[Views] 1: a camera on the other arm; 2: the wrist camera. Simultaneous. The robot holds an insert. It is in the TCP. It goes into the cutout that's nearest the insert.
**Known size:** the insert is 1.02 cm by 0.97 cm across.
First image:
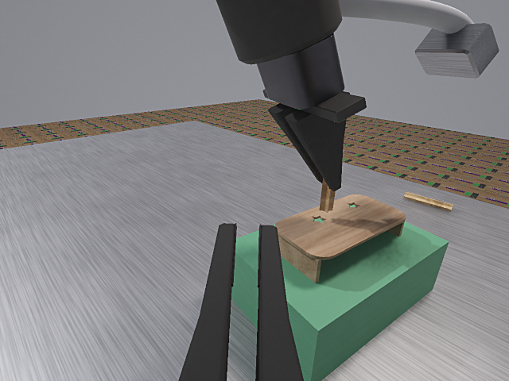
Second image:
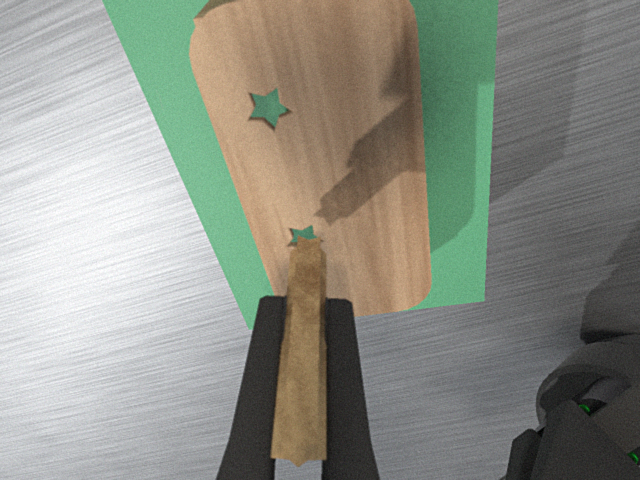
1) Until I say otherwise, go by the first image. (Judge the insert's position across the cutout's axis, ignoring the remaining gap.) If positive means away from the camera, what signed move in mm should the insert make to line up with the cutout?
-1.0 mm
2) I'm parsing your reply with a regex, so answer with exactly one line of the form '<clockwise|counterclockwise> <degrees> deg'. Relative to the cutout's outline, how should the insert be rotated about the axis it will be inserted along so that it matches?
counterclockwise 14.3 deg
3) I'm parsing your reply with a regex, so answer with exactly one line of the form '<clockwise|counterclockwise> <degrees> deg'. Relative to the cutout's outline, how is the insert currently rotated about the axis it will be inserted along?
clockwise 14.3 deg
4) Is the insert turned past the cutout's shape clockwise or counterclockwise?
clockwise
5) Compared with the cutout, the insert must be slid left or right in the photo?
Left
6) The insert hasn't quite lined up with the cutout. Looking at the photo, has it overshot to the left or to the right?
It has overshot to the right.
